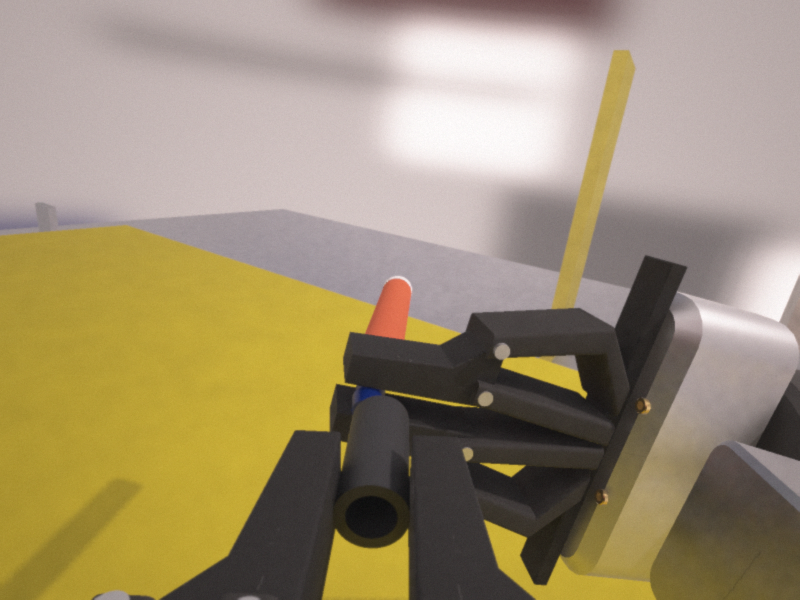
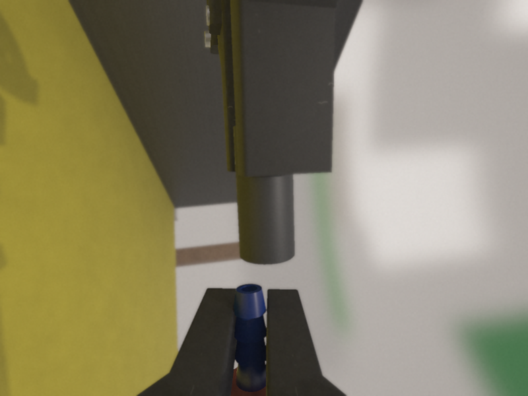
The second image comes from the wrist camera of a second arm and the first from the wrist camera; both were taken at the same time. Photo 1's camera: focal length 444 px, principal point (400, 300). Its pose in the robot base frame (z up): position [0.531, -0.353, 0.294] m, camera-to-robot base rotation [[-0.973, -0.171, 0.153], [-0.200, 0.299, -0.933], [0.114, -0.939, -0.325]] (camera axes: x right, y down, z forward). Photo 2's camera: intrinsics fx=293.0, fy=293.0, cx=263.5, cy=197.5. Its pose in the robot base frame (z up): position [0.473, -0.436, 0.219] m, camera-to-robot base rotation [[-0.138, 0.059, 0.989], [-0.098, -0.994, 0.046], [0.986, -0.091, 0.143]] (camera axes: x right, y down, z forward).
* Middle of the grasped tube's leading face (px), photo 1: (380, 419)
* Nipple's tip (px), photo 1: (364, 412)
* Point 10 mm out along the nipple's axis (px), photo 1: (359, 432)
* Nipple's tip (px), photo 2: (249, 288)
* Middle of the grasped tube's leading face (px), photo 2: (267, 255)
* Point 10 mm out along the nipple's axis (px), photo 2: (247, 252)
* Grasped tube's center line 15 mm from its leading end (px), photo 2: (265, 197)
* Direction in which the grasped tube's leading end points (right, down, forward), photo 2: [0.04, 0.99, 0.13]
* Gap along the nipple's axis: 10.3 mm
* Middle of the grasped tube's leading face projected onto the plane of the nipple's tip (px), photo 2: (268, 294)
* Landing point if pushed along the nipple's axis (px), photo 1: (384, 399)

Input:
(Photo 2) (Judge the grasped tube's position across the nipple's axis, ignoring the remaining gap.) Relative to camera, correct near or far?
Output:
Far

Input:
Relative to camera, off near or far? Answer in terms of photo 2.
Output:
Near

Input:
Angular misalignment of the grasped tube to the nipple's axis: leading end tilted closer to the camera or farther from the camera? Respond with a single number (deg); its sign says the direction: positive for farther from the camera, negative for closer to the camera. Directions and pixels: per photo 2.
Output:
3.1

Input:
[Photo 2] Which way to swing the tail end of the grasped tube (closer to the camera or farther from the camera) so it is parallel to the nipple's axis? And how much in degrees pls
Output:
3.1 degrees farther

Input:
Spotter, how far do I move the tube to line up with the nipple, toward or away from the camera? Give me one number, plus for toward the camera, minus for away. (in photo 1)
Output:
-5.0 mm

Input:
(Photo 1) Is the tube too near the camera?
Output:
Yes
